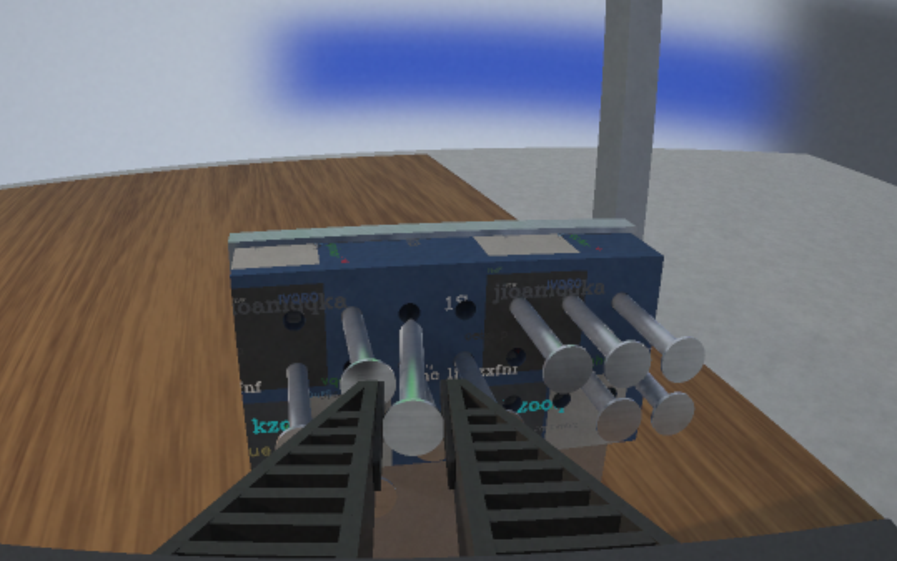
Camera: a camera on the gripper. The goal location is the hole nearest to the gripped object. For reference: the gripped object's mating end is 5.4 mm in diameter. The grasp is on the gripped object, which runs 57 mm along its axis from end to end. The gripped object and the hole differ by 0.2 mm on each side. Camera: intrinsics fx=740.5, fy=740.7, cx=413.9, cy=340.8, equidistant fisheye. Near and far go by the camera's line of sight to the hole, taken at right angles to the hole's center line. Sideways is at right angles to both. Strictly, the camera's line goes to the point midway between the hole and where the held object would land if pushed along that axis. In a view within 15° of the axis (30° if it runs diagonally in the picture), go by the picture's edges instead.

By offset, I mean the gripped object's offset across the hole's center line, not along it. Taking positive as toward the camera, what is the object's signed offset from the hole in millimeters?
-0.7 mm

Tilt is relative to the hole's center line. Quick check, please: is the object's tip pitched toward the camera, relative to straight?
No

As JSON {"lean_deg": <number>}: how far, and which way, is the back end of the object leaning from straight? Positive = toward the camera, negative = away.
{"lean_deg": 6}

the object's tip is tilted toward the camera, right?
no

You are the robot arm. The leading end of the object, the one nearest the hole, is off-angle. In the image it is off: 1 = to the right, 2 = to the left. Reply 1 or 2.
1

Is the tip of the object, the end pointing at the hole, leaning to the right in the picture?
Yes
